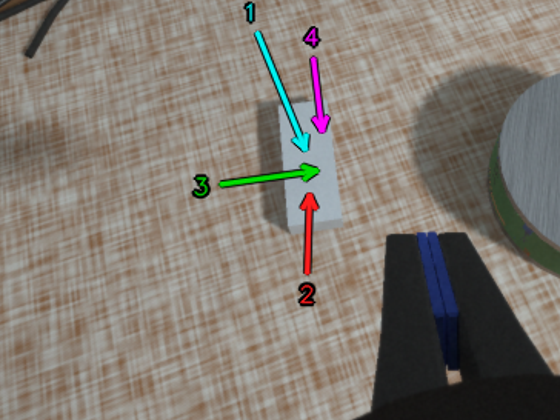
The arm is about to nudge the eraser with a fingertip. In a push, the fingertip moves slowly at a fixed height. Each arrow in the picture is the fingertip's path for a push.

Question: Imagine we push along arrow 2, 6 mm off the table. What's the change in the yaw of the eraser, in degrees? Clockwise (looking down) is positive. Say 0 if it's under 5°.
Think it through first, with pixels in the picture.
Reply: The push goes from [307, 272] to [309, 195].
In the picture, it goes mostly up.
The center of mass is at [309, 164].
The push's line passes through the center of mass.
Pushing up, through the center of mass, slides it with almost no turn.
Answer: 0
